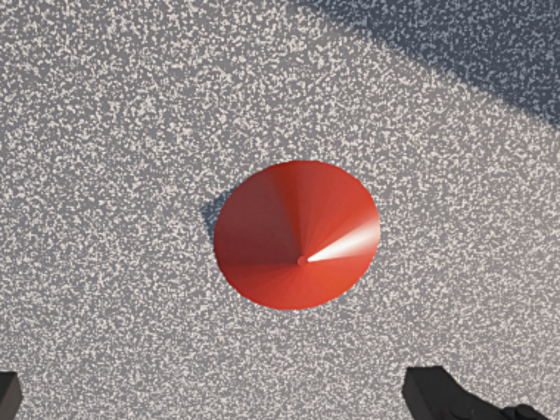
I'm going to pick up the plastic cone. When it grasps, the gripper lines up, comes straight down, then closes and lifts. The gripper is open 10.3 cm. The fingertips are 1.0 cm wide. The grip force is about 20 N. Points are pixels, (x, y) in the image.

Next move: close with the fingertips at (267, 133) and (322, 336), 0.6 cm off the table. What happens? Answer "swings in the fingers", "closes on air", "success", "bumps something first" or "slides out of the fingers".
slides out of the fingers
